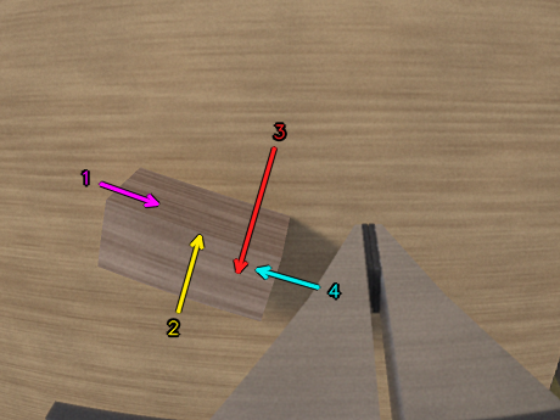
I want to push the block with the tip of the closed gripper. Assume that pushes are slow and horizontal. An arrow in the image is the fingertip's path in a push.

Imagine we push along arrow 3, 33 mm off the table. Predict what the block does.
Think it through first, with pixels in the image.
The push goes from (274, 148) to (238, 271).
In the image, it goes mostly down.
The center of mass is at (195, 241). Projected to the push's height, it's at (190, 250).
The push's line passes right of the center of mass.
Pushing down, right of the center of mass, turns it clockwise.
Answer: It slides, and turns clockwise by about 35° (seen from above).
